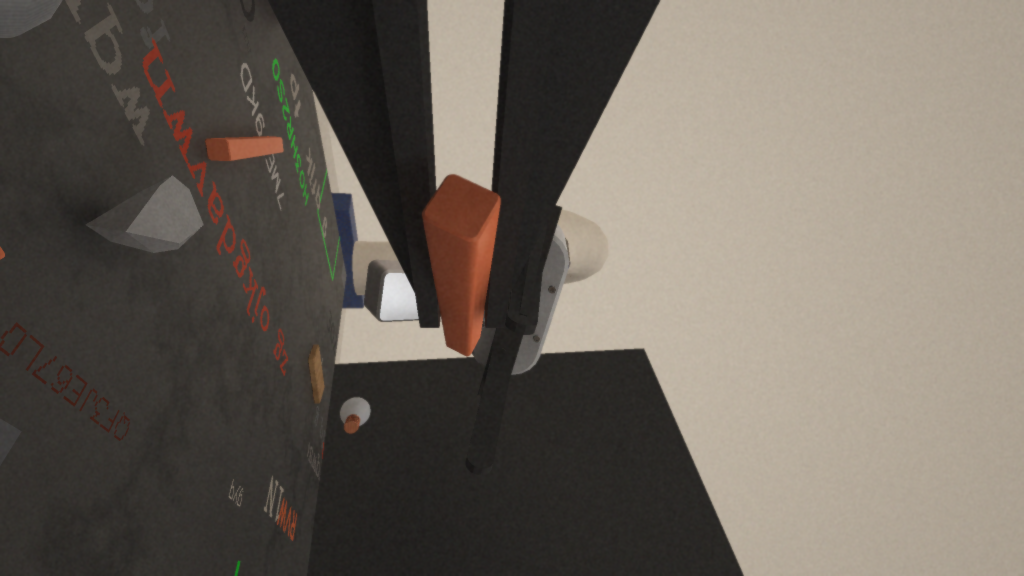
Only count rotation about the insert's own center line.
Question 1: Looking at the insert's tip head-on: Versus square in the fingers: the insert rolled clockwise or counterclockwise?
counterclockwise
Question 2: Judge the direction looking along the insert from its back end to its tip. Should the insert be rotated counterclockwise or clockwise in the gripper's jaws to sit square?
counterclockwise
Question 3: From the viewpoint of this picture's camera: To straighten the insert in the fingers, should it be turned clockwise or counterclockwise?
counterclockwise
